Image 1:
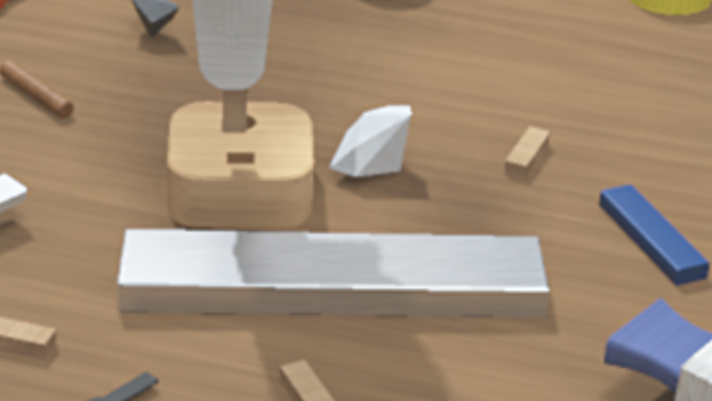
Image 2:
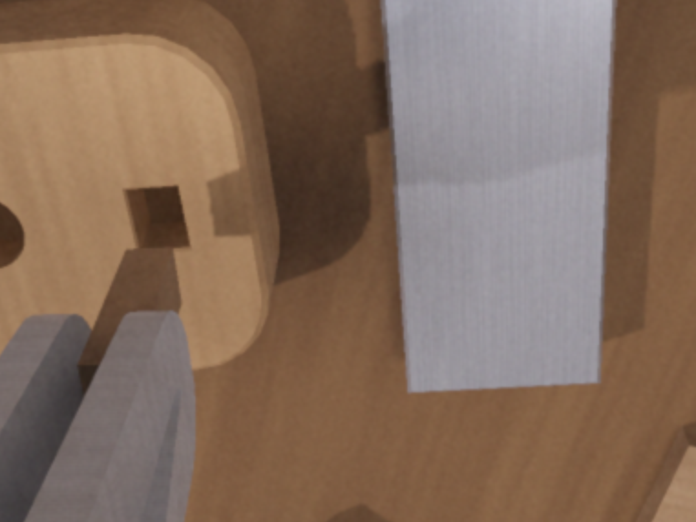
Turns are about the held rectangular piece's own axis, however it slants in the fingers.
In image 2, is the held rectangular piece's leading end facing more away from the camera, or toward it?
away
